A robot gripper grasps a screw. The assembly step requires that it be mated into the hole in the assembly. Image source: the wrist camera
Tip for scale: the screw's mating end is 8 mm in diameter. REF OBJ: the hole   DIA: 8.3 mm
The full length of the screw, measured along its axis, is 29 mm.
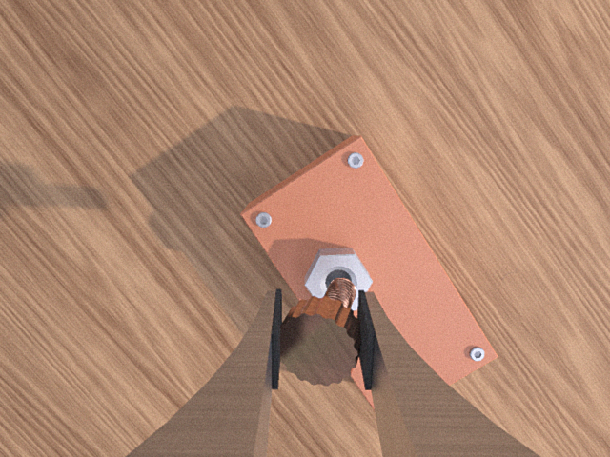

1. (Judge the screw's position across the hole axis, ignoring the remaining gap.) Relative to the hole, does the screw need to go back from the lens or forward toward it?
Back from the lens, 2.9 mm.
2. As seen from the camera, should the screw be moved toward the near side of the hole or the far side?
far
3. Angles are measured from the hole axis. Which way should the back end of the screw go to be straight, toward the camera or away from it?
Toward the camera, by 7°.
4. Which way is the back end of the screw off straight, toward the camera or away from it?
Away from the camera, by 7°.
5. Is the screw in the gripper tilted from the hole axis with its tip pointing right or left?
Right
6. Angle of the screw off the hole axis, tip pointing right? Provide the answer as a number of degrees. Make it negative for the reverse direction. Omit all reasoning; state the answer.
19
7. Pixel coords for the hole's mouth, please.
[338, 283]
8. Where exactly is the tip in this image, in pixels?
[342, 290]
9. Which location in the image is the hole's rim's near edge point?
[335, 271]
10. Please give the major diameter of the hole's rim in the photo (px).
27
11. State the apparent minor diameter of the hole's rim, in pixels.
26
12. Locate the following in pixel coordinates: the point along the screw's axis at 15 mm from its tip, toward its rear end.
[330, 318]
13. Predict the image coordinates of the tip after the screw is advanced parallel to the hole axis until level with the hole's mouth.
[338, 274]
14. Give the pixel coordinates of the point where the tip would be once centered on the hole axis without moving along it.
[342, 300]
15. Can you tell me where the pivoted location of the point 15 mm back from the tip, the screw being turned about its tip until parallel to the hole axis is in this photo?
[347, 308]
